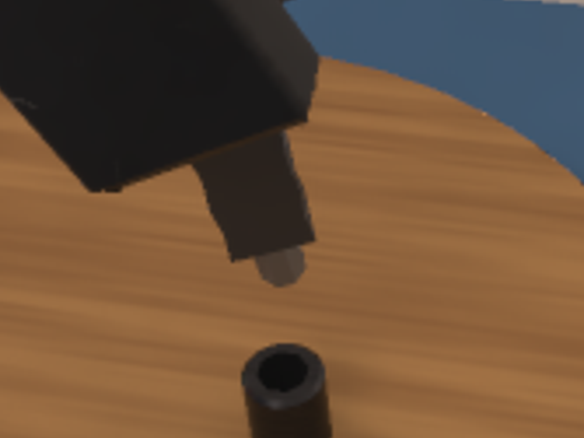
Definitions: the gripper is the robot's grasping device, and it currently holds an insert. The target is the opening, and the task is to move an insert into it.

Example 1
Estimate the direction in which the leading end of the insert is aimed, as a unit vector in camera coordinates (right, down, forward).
[0.14, 0.48, 0.86]
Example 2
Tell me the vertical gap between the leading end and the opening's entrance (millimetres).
11.6 mm
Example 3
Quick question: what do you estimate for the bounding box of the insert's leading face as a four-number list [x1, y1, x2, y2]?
[266, 254, 302, 287]
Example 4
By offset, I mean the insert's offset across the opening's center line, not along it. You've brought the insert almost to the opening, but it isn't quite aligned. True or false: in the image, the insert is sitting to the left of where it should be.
False
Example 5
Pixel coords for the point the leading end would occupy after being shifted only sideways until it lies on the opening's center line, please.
[269, 275]
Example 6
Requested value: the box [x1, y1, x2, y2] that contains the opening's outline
[256, 352, 308, 391]
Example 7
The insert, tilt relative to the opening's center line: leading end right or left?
right
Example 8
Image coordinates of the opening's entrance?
[282, 371]
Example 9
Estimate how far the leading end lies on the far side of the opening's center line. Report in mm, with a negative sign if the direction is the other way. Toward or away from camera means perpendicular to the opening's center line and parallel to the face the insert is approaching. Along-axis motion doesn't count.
0.3
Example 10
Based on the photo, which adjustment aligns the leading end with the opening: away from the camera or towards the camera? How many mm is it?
towards, 0.3 mm
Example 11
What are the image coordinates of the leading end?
[284, 270]
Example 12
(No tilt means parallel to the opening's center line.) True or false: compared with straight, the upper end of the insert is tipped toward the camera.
True
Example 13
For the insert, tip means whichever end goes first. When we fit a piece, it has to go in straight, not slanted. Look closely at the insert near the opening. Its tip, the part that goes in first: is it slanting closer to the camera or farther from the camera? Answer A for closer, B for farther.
B
